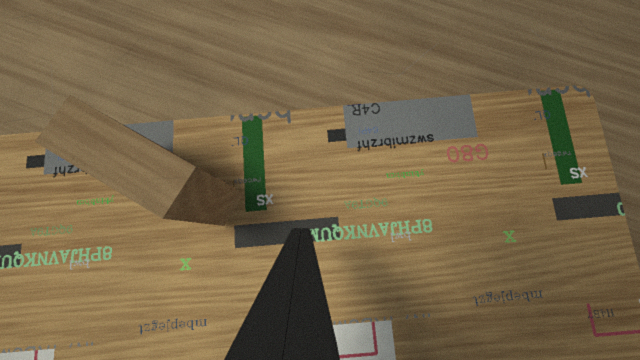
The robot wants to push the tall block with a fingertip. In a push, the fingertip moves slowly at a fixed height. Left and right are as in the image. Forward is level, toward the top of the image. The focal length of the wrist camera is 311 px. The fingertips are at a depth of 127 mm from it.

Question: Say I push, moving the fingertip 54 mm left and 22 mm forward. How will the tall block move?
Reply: It slides along with almost no turn.
